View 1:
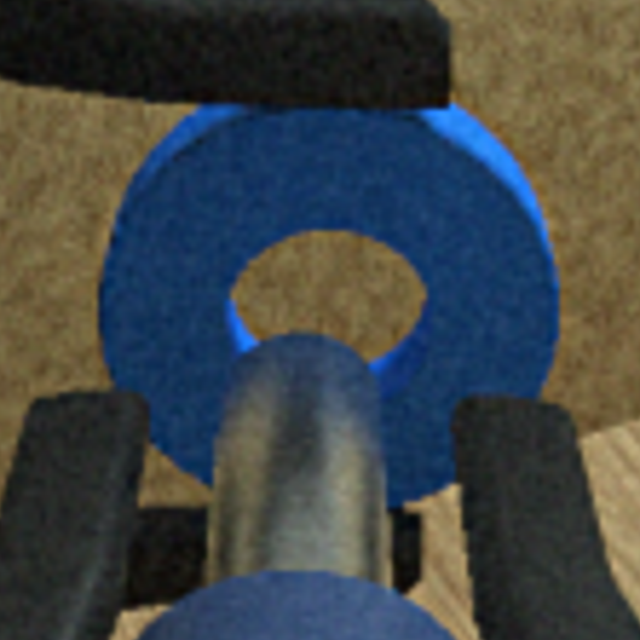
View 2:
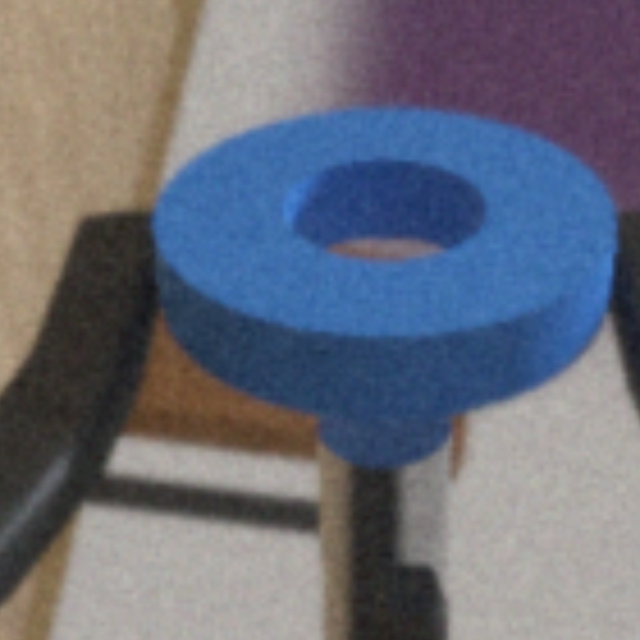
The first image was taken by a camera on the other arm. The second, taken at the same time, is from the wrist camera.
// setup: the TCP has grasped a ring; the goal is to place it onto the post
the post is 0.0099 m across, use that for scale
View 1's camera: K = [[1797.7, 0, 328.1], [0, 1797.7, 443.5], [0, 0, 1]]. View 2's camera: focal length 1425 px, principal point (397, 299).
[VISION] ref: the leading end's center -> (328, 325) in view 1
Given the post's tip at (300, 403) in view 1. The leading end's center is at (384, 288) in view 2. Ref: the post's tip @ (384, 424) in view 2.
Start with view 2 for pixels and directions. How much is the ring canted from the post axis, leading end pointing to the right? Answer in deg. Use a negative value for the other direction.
0.0

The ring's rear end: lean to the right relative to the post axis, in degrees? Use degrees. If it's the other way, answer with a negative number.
0.0

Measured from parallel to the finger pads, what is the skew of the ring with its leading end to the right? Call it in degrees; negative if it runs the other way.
0.0

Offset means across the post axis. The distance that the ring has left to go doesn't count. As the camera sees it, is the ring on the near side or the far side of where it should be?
the far side

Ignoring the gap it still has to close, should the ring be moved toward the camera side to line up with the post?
Yes

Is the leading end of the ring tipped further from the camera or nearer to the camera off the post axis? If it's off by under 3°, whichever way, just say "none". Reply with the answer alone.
none

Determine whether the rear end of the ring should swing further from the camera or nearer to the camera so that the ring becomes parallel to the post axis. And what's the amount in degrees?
nearer, 0.3°

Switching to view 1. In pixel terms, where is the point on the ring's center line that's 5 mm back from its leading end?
(328, 292)

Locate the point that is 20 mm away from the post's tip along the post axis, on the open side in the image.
(303, 265)

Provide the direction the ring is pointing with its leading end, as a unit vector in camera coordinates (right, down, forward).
[0.00, 0.51, -0.86]

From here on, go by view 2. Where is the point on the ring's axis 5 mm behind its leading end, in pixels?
(385, 225)

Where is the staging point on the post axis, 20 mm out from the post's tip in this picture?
(384, 181)

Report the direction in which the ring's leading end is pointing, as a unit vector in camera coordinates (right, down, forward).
[-0.01, 0.84, 0.54]

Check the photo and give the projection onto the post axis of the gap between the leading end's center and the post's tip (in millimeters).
11 mm

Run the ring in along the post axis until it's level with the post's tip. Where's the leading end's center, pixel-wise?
(384, 409)

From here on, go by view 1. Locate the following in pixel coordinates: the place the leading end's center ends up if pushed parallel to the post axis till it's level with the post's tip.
(329, 403)
